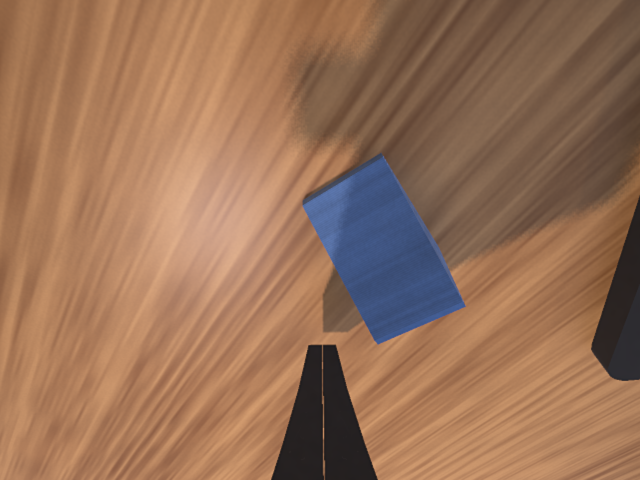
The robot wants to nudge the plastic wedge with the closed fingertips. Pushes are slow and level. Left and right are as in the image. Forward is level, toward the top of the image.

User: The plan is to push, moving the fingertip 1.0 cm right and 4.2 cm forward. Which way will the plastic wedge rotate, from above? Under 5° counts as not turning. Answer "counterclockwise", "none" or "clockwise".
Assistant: clockwise

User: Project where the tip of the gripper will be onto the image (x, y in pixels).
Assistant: (359, 255)

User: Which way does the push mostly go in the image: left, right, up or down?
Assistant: up

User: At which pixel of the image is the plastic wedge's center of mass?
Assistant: (386, 254)

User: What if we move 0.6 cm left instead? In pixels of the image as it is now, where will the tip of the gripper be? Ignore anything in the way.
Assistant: (303, 359)
